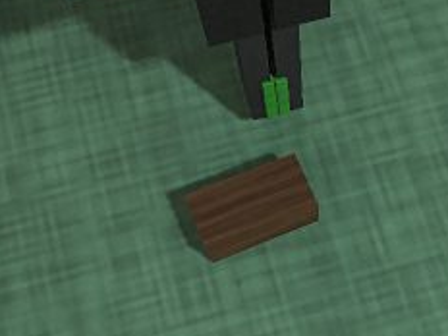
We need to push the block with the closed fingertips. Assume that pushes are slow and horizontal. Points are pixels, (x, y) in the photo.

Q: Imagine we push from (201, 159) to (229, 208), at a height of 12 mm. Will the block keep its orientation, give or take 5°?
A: No
